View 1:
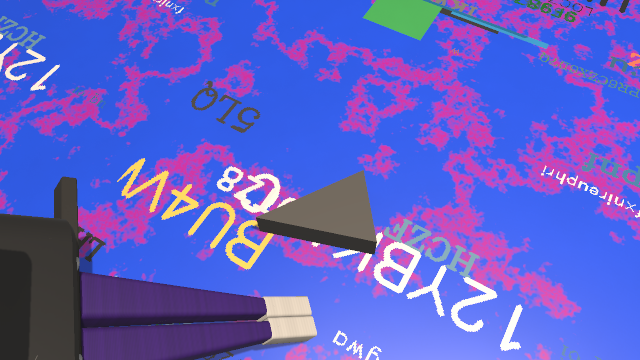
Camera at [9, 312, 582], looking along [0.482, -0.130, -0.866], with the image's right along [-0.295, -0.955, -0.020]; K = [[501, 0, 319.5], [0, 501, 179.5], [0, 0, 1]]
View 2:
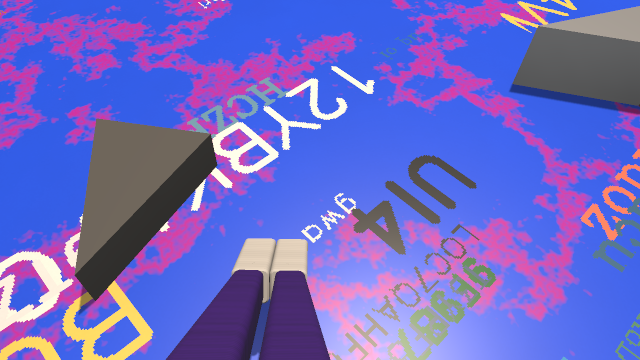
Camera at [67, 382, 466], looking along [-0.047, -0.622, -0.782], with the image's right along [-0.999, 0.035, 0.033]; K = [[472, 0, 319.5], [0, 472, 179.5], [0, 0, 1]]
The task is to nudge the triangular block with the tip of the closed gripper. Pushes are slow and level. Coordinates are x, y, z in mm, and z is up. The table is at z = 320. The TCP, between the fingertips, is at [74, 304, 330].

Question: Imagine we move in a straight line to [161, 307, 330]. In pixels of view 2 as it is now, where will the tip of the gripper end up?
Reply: [0, 265]

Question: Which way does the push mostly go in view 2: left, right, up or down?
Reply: left

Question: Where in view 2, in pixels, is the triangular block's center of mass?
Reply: [138, 184]

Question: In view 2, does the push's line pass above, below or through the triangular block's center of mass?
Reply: Below it

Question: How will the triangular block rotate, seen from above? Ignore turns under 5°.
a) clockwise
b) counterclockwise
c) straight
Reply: a

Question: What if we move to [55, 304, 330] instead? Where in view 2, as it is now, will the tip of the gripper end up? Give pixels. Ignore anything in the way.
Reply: [336, 252]

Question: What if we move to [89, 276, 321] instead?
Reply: [239, 201]

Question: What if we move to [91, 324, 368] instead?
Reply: [196, 248]

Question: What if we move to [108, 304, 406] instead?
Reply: [87, 61]

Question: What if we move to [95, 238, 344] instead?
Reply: [226, 86]

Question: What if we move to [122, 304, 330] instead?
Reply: [128, 253]

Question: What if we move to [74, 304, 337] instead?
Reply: [275, 241]
